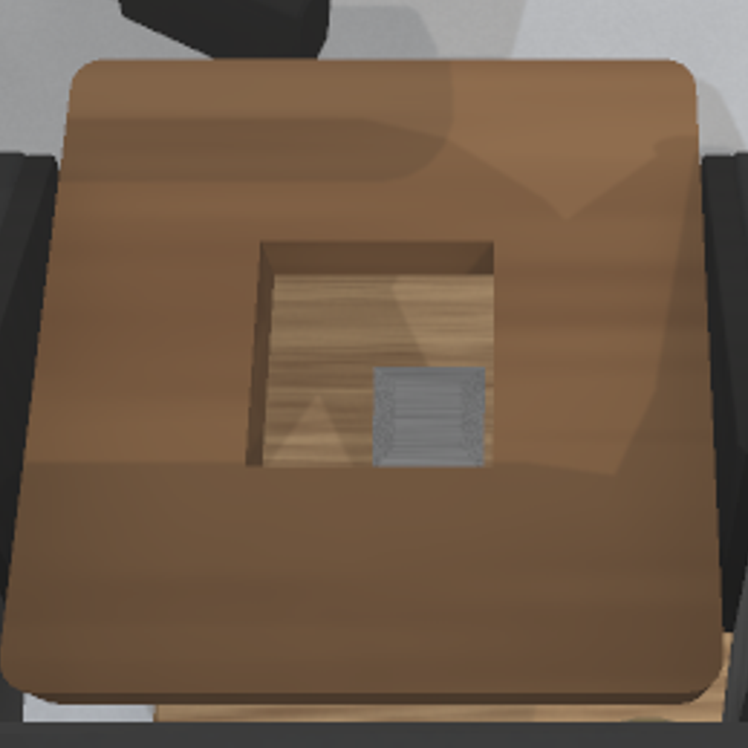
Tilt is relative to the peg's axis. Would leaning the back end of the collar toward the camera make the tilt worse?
No

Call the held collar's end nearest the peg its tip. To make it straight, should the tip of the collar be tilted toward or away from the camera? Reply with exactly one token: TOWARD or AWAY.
AWAY

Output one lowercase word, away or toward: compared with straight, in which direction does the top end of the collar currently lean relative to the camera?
away

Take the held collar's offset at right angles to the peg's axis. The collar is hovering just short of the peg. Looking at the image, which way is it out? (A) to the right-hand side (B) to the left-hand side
B

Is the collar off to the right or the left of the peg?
It's off to the left.
